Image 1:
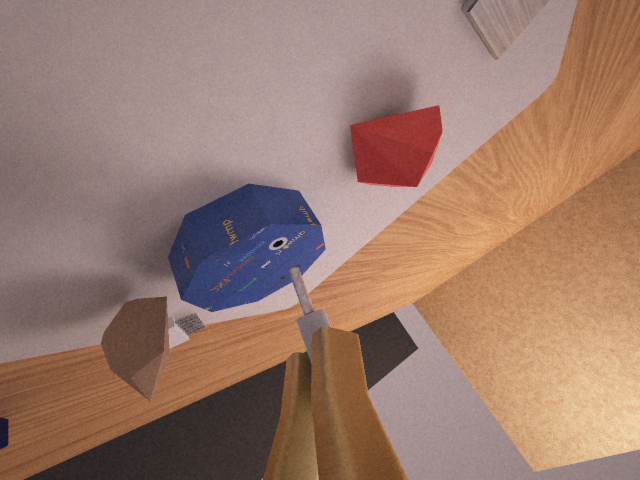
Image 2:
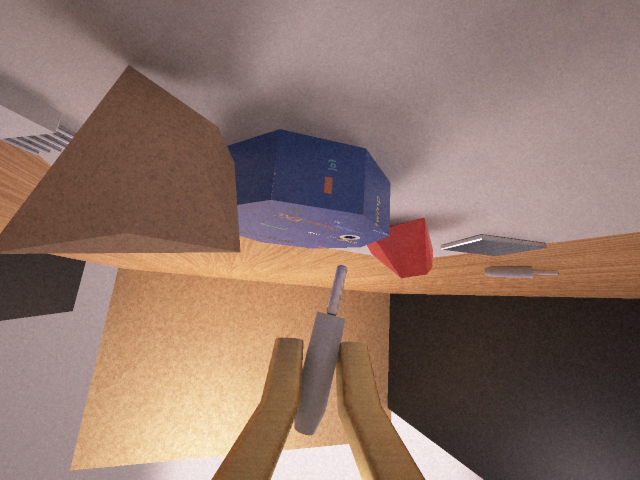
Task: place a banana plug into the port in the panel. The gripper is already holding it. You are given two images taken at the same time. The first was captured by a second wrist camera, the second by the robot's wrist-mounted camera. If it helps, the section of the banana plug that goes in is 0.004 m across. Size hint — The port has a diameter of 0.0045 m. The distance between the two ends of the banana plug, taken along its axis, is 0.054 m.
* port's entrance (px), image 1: [278, 243]
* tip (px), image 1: [292, 268]
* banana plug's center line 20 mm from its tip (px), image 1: [312, 320]
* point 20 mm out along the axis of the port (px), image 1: [302, 288]
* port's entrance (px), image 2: [349, 237]
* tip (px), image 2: [342, 266]
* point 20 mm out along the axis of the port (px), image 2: [346, 291]
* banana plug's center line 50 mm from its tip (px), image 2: [307, 415]
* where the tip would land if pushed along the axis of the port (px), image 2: [344, 237]
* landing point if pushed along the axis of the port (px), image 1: [280, 245]
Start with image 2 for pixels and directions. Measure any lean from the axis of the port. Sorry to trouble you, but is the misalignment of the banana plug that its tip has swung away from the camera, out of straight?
Yes
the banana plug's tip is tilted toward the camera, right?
no
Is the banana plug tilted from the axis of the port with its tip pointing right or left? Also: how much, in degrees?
right, 9°
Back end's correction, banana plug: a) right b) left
a
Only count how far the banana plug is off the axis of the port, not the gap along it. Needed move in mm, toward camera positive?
1 mm
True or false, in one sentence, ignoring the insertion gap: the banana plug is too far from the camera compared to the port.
True, it is too far from the camera.
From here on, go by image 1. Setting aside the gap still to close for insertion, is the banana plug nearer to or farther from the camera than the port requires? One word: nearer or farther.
farther
